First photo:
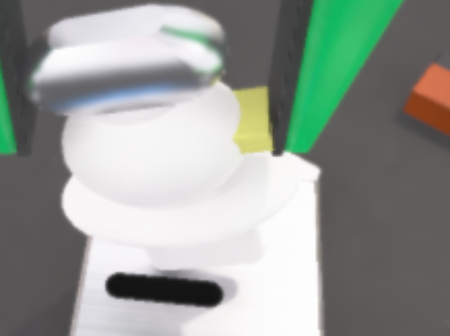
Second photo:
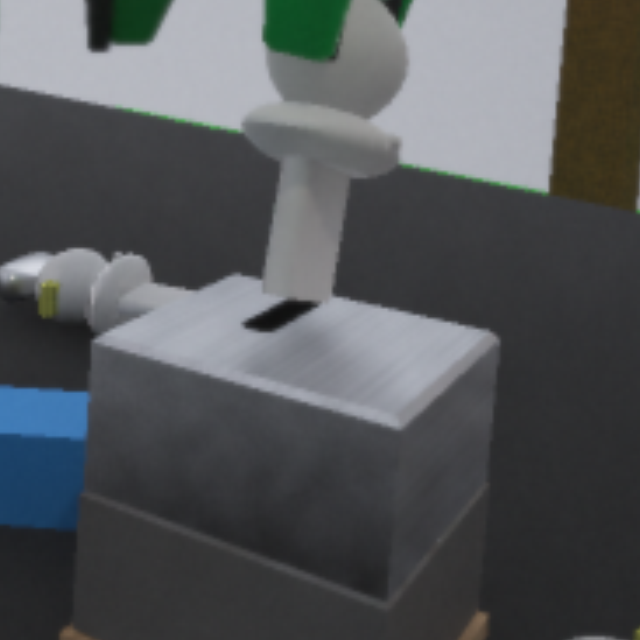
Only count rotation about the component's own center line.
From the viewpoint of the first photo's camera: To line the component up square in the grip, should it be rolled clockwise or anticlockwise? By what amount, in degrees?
4° anticlockwise
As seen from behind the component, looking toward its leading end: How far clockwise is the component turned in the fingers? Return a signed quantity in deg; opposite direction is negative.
+4
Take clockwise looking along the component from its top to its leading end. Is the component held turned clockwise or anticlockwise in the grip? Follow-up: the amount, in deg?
4° clockwise
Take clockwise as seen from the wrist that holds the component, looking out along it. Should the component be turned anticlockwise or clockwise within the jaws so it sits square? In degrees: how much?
4° anticlockwise
